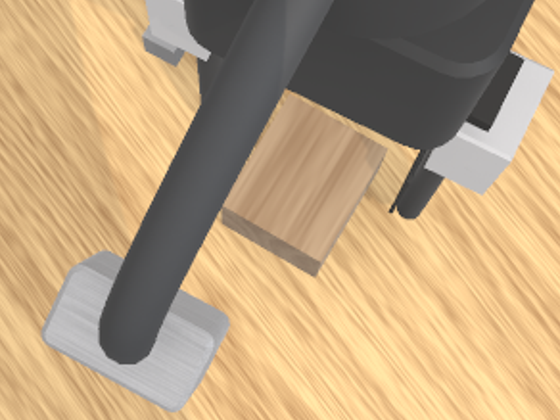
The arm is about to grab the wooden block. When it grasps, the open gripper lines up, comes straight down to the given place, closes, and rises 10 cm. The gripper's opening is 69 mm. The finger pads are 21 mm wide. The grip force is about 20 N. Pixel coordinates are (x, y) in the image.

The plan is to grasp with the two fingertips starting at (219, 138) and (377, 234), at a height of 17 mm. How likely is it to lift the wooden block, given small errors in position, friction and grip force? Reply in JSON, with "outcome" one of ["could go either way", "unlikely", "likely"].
{"outcome": "likely"}
